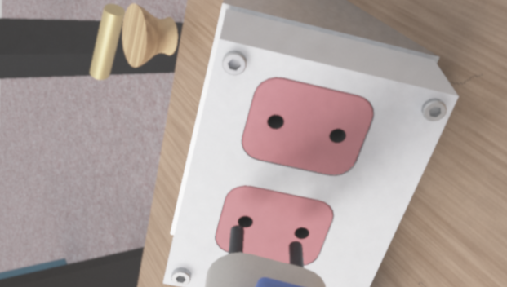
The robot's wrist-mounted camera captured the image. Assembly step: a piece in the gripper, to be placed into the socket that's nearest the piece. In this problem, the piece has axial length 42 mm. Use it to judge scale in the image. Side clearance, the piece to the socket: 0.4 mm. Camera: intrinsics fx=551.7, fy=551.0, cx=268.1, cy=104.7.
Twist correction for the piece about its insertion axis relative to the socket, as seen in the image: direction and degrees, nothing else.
counterclockwise 5°
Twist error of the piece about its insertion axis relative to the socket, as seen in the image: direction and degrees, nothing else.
clockwise 5°
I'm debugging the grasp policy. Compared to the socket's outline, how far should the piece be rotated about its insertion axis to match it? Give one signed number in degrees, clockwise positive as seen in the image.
-5°
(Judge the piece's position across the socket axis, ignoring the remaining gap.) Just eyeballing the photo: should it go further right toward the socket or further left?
It should go further right.
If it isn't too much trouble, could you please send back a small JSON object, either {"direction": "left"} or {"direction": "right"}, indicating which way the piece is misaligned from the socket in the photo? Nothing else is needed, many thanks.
{"direction": "left"}
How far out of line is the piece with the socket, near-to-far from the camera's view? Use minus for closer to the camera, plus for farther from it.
-3.1 mm
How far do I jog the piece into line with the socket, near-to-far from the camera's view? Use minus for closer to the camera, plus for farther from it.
+3.1 mm
